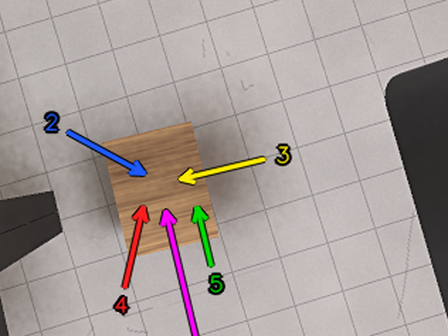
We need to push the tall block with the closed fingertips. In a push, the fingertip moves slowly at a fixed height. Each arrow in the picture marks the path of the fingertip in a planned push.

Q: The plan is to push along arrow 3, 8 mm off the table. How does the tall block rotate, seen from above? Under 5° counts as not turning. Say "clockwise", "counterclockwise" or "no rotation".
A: no rotation

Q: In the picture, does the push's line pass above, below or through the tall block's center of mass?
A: Through it

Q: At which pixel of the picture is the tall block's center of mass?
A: (160, 185)

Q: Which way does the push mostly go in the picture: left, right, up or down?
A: left

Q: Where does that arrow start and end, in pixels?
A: From (263, 159) to (181, 179)
